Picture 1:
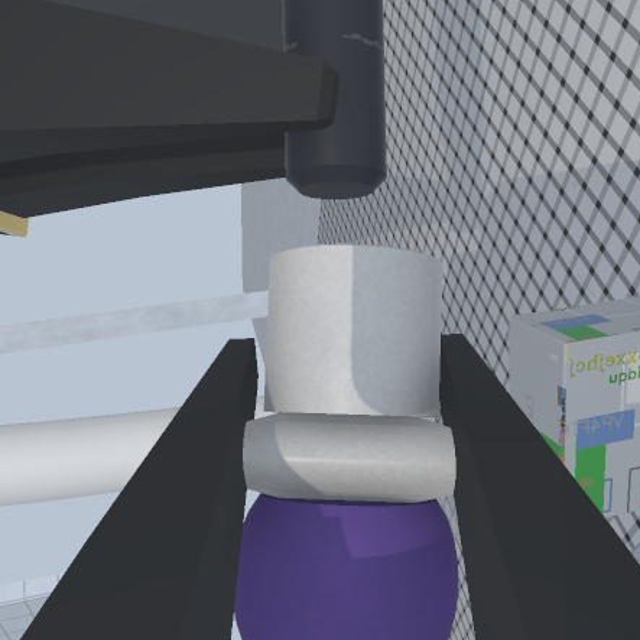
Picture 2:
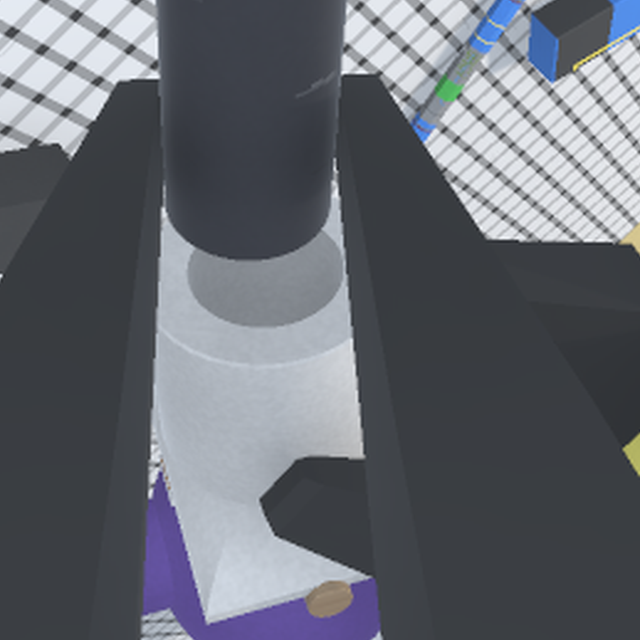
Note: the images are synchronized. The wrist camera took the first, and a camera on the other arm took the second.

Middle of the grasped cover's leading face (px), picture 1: x=356, y=262
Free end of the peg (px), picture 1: x=336, y=190
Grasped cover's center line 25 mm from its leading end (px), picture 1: x=351, y=422
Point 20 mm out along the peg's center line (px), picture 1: x=339, y=315
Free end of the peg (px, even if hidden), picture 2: x=247, y=213
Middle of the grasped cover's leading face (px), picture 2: x=265, y=268
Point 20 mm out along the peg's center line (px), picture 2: x=245, y=342
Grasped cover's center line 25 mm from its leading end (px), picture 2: x=274, y=415
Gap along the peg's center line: 12.1 mm
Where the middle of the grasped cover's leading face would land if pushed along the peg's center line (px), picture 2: x=268, y=187
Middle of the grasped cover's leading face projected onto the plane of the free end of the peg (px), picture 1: x=354, y=185

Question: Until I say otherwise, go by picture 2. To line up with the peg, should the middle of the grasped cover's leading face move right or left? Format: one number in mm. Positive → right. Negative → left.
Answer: -2.0

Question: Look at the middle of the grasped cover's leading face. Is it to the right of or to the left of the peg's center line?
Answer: Right

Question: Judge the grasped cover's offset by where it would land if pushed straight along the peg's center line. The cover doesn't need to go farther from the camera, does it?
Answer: No, it doesn't.

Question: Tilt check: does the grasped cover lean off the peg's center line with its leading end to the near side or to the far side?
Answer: Far side

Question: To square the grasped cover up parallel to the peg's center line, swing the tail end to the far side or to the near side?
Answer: Far side

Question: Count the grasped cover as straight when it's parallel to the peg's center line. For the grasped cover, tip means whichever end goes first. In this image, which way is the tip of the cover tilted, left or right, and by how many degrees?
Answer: Left, 4 degrees

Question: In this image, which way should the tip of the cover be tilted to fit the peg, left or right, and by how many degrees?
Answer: Right, 4 degrees

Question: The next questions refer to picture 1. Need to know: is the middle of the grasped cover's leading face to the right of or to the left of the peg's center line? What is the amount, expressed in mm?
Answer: 2.9 mm right

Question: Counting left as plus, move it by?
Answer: 2.9 mm
